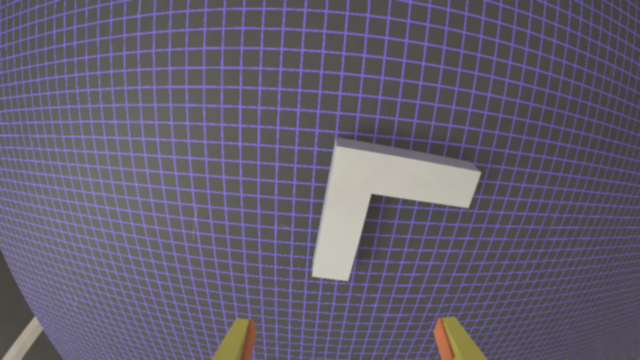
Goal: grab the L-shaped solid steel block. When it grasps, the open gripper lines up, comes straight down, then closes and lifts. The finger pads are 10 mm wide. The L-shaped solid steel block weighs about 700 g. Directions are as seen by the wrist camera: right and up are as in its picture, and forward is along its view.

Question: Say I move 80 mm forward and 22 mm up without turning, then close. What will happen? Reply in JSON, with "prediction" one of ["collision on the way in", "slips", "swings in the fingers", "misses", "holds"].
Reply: {"prediction": "misses"}
